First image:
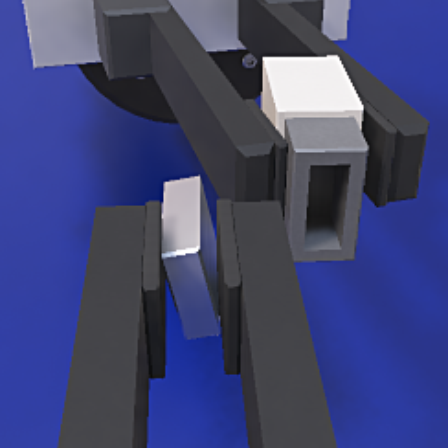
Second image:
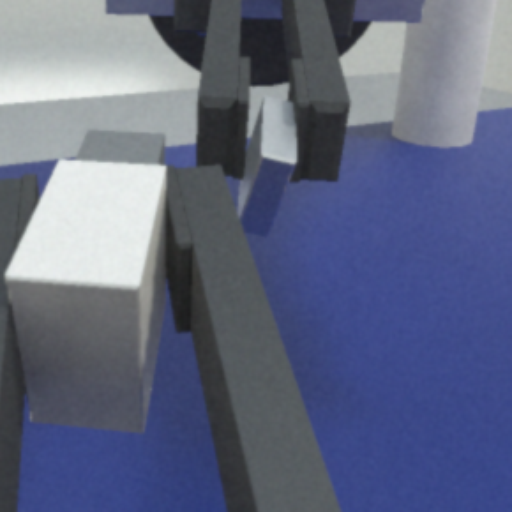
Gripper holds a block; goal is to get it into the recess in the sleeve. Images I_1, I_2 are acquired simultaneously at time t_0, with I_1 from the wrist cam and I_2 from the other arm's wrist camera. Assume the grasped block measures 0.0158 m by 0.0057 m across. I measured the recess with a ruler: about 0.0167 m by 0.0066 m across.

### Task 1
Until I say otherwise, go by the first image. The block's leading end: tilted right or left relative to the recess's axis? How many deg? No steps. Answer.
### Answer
right, 1°

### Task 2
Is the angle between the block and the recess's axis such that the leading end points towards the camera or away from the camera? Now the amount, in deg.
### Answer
away, 1°

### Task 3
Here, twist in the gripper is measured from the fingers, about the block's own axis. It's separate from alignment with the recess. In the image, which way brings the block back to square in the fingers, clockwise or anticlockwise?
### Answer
clockwise

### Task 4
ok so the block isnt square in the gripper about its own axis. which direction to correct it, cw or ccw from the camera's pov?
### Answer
cw

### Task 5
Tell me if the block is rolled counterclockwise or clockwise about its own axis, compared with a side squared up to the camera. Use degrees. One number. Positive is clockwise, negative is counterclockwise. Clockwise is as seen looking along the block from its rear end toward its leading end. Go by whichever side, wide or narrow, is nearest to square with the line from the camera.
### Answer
-14

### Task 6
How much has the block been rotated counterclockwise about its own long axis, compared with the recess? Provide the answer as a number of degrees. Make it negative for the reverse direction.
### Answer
+11

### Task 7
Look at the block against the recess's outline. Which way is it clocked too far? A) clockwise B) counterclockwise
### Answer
B
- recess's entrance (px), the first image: (326, 209)
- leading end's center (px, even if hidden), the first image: (193, 219)
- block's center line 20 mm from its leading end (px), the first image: (192, 294)
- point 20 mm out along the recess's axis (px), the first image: (348, 282)
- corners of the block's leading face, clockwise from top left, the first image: (168, 182), (198, 177), (217, 253), (189, 258)
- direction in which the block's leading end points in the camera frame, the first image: [-0.06, -0.57, 0.82]
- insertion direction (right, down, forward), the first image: [-0.08, -0.57, 0.82]
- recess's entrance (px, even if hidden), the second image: (129, 190)
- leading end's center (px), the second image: (264, 198)
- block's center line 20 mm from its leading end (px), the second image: (267, 137)
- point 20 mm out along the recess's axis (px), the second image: (145, 132)
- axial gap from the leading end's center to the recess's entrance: 1.0 mm
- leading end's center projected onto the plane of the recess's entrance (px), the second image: (265, 201)
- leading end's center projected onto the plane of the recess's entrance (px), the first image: (193, 215)
